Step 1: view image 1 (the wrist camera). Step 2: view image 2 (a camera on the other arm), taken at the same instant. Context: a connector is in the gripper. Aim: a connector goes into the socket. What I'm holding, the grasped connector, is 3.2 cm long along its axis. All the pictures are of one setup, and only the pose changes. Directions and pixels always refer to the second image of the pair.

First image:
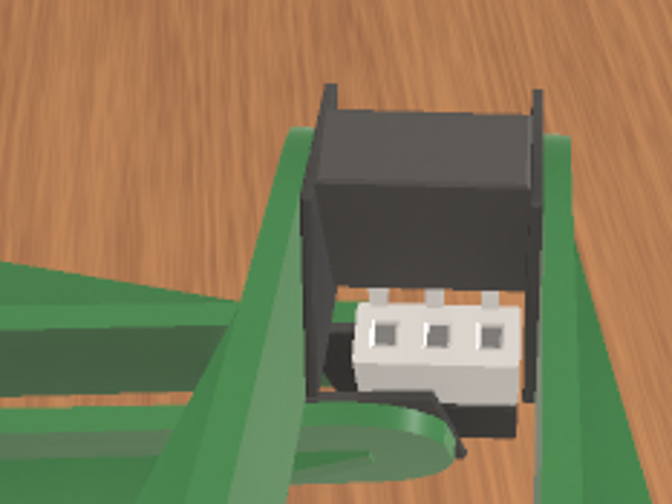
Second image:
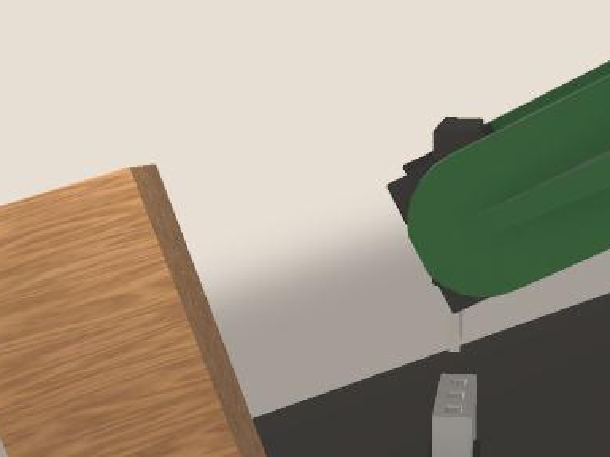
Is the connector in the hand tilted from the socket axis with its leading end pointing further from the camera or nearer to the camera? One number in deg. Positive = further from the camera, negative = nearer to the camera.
0.0
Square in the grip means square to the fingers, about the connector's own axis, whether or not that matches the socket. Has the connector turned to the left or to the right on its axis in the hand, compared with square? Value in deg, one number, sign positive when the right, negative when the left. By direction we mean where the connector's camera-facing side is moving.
0.0
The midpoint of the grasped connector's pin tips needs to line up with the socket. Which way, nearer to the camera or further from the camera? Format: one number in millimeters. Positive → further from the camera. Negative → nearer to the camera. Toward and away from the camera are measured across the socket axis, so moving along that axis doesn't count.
0.0
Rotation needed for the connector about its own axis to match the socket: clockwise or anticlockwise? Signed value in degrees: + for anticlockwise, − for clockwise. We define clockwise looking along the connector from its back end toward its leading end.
0.0
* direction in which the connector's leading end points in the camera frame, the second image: [-0.03, 0.97, 0.23]

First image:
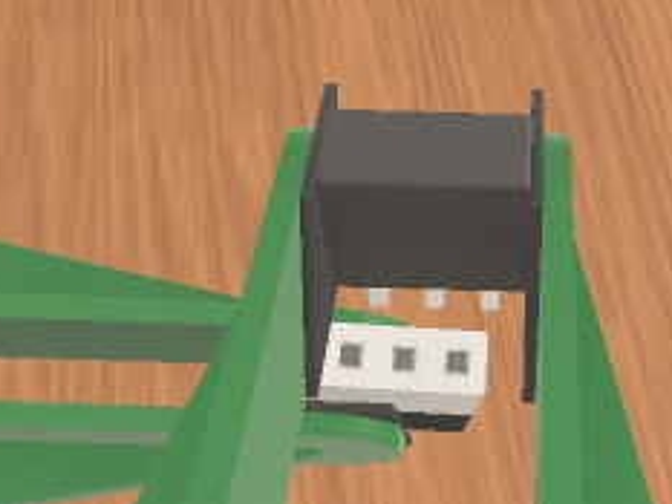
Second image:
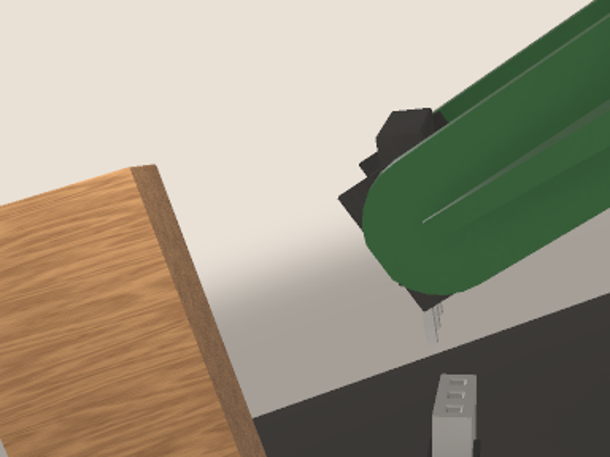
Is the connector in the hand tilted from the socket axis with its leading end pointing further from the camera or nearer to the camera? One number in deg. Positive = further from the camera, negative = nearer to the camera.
5.7
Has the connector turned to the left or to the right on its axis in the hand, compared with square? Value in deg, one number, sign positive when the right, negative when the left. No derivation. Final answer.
0.0
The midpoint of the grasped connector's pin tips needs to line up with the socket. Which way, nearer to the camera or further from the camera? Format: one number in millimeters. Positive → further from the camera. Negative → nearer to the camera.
-2.3
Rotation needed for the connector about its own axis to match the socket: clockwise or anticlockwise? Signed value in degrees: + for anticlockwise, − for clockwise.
-0.3
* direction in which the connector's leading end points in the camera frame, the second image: [0.10, 0.94, 0.34]

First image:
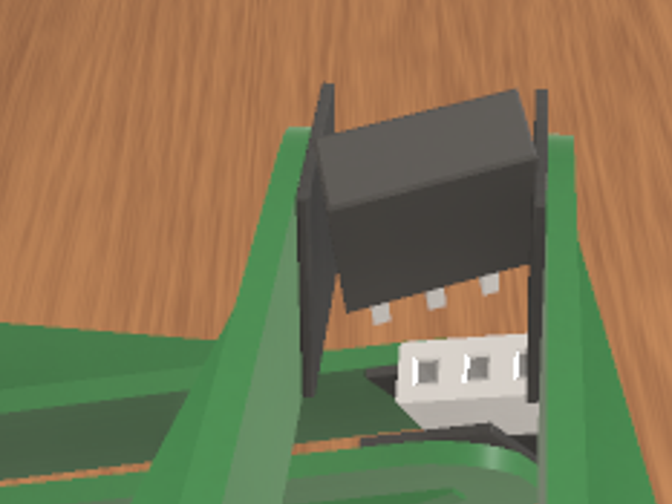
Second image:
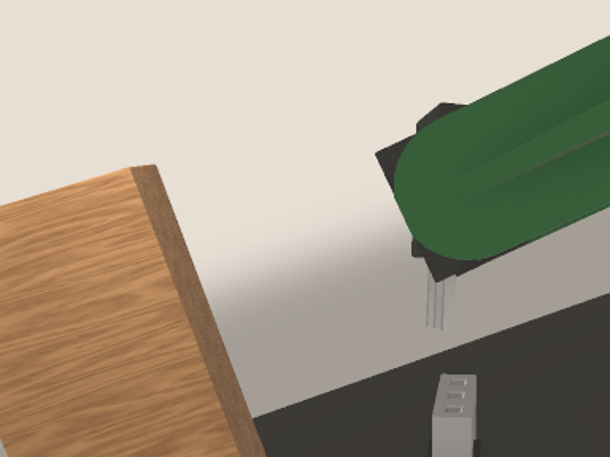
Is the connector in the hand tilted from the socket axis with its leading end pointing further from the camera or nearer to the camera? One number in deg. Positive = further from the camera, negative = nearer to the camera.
-15.8
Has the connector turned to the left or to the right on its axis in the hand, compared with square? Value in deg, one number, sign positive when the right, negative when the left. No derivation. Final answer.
17.0
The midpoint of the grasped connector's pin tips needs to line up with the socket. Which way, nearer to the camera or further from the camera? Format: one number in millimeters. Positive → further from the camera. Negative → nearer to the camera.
0.8
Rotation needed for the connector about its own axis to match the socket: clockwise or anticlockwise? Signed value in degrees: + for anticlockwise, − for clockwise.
-17.0
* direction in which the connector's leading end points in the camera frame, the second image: [-0.04, 1.00, -0.04]
